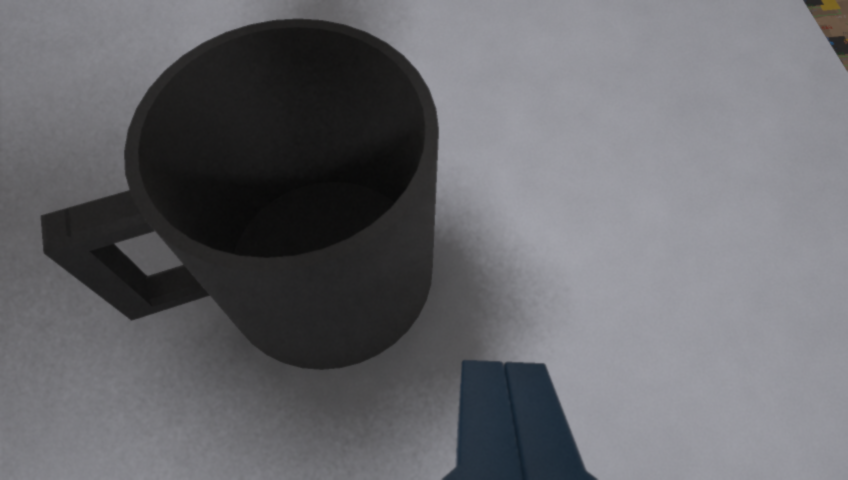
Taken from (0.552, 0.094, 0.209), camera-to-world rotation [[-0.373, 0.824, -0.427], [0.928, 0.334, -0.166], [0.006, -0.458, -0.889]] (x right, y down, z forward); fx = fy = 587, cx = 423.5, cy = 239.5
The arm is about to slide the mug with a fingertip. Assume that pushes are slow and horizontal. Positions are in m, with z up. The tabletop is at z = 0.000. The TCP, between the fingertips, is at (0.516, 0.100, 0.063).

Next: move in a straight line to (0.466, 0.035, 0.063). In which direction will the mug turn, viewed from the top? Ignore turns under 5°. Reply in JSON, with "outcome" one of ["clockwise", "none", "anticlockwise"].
{"outcome": "anticlockwise"}

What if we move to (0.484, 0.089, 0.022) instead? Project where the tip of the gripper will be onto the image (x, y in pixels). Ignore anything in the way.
(483, 323)

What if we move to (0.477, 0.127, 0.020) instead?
(598, 346)
